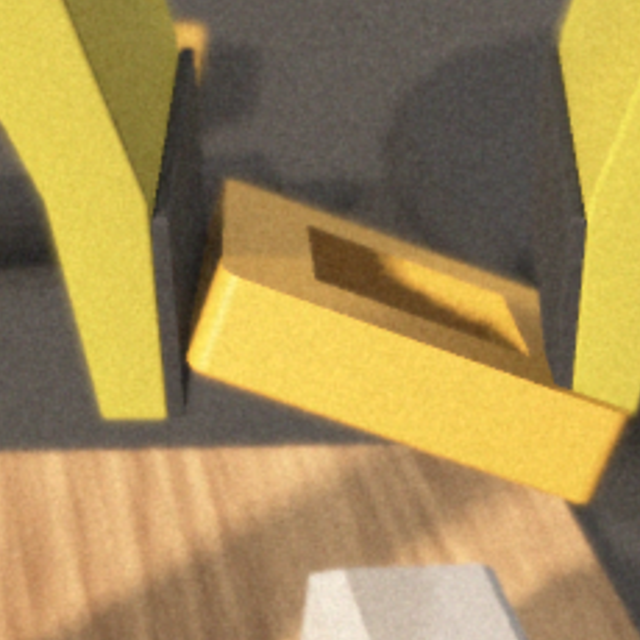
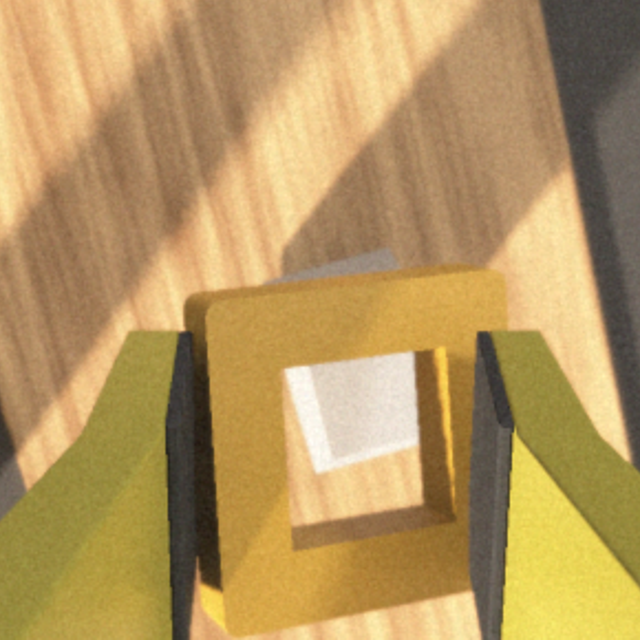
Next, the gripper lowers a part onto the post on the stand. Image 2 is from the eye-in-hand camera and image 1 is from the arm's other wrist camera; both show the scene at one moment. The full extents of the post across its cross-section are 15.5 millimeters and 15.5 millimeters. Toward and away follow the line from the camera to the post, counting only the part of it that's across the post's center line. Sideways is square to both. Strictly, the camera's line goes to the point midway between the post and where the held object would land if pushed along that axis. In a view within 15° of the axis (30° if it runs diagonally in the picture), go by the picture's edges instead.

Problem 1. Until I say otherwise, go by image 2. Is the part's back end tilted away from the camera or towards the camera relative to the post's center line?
Towards

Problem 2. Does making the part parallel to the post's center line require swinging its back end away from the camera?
Yes

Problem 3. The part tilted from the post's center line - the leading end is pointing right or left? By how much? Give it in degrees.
Left, 17.6°

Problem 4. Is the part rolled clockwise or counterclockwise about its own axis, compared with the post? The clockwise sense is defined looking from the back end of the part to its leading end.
Clockwise

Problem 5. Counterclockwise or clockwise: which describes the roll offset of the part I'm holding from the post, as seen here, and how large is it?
Clockwise, 13.2°.

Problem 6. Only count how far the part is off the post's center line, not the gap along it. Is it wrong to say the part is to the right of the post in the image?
Yes

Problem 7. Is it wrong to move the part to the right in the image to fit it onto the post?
No

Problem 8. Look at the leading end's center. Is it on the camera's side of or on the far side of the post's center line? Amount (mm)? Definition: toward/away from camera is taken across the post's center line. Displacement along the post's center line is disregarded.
Camera's side, 6.6 mm

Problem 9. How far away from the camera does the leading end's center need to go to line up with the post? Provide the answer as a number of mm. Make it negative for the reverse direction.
6.6

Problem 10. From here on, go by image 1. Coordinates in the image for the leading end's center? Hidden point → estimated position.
(379,375)

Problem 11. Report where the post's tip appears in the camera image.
(431,610)

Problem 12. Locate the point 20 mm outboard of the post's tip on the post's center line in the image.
(472,387)

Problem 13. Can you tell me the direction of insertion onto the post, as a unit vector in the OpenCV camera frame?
[-0.13, 0.81, 0.57]

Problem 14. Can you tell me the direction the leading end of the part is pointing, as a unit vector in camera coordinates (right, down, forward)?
[-0.36, 0.87, 0.35]

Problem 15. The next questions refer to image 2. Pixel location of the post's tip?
(372,397)

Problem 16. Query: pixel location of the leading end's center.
(340,432)

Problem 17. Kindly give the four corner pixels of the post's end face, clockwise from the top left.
(307,363), (413,334), (436,431), (332,460)

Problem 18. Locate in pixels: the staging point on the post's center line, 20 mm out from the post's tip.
(411,486)

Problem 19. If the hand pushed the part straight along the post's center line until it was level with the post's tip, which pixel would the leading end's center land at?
(313,359)

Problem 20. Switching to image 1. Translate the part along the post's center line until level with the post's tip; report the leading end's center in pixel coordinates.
(350,566)
